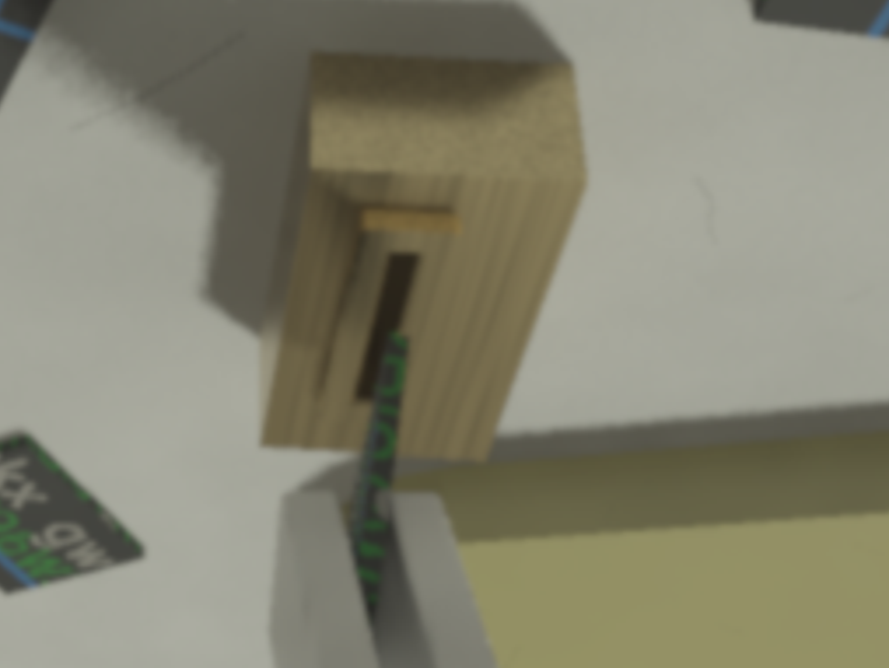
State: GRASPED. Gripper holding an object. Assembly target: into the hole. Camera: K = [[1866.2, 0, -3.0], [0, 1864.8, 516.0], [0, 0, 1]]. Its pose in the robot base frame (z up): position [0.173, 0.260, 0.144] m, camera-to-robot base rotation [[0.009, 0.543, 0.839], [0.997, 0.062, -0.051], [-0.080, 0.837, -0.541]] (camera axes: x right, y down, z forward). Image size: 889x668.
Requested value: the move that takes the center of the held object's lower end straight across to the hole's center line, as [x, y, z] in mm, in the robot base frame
[-0.9, 0.6, 0.0]
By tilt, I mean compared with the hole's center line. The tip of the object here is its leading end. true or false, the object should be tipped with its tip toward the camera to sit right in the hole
true
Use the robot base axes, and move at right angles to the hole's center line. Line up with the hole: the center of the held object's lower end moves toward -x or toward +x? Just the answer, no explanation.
-x
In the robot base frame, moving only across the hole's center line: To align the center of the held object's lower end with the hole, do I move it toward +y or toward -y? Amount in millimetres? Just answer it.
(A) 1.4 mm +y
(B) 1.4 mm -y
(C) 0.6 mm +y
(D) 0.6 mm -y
C
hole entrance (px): (385, 333)
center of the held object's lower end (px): (381, 413)
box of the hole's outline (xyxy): [353, 254, 421, 404]
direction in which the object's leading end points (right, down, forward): [0.22, -0.78, 0.58]
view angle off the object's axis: 49°
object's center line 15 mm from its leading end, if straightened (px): (385, 536)
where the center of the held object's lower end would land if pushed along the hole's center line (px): (378, 337)
